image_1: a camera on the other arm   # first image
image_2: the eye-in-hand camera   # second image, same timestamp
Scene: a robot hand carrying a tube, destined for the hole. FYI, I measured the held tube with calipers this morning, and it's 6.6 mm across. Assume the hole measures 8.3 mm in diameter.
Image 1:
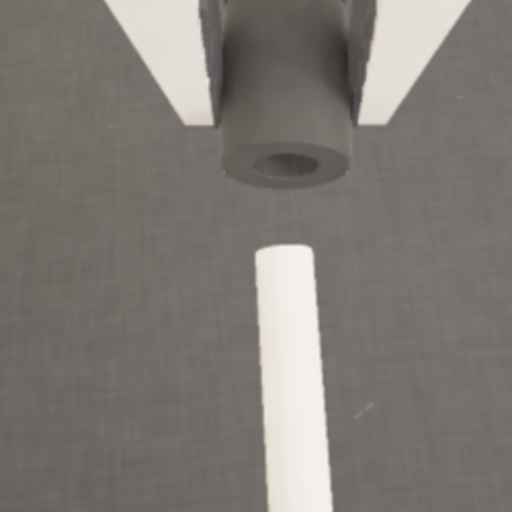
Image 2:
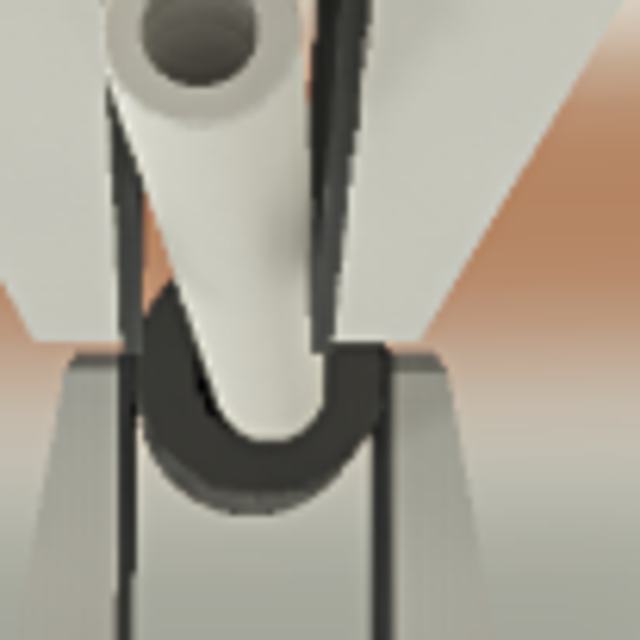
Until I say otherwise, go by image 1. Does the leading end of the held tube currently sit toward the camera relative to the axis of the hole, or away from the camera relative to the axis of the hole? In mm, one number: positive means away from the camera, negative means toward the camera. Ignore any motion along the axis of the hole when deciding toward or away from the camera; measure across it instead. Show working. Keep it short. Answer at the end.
Tip at (283, 252), hole at (286, 167)
Gap along the axis ≈ 11.6 mm
Pushed straight in, it lands at (283, 160)
Its miss has a component of 6.6 px toward the camera
Scale that way ≈ 3.03 px/mm
Offset = 6.6 / 3.03 = 2.2 mm
Answer: -2.2
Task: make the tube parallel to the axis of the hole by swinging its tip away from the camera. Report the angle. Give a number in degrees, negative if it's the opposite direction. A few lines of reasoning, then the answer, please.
Tip at (283, 252)
20 mm back along its center line: (295, 434)
If it were straight, that would be at (285, 433)
The difference has a component of 1.0 px away from the camera
At about 0.98 px/mm, that's 1.0 / 0.98 = 1.0 mm
Its rear end leans asin(1.0 / 20) = 3° that way, so its tip points toward the camera
Answer: 3
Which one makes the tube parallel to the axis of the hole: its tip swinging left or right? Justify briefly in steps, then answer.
Tip at (283, 252)
20 mm back along its center line: (295, 434)
If it were straight, that would be at (285, 433)
The difference has a component of 10.3 px right
At about 9.26 px/mm, that's 10.3 / 9.26 = 1.1 mm
Its rear end leans asin(1.1 / 20) = 3° that way, so its tip points left
Answer: right
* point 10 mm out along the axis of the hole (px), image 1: (286, 244)
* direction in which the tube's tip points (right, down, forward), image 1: [-0.07, -0.92, 0.40]
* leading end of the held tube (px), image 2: (270, 385)
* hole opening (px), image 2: (259, 369)
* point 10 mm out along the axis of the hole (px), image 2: (263, 353)
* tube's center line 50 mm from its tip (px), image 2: (235, 211)
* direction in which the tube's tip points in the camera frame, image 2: [0.00, 0.18, 0.98]
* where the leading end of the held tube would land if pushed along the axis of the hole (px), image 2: (265, 403)
